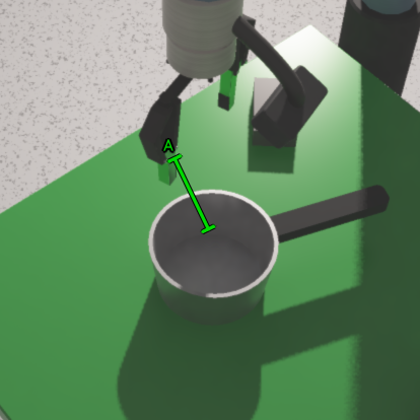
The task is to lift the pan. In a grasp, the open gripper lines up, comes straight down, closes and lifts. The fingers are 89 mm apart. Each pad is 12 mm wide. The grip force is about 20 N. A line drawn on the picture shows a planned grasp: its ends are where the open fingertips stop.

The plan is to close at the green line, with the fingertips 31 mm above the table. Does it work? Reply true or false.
true
